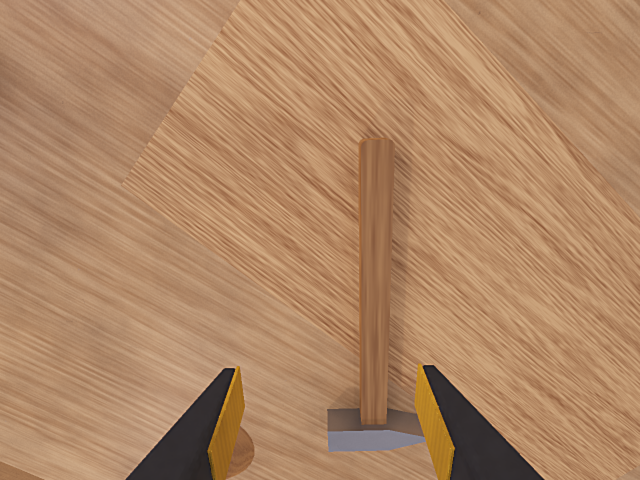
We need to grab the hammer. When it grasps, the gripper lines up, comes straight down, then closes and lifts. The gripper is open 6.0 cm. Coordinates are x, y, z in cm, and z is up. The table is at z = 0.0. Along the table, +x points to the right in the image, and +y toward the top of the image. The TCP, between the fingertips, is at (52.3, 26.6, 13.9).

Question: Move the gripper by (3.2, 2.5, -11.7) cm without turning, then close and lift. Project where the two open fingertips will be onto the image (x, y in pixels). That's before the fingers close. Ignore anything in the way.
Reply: (328, 221) and (421, 218)

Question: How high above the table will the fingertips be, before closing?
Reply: 2.2 cm

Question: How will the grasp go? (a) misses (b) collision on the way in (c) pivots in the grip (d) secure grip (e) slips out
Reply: a
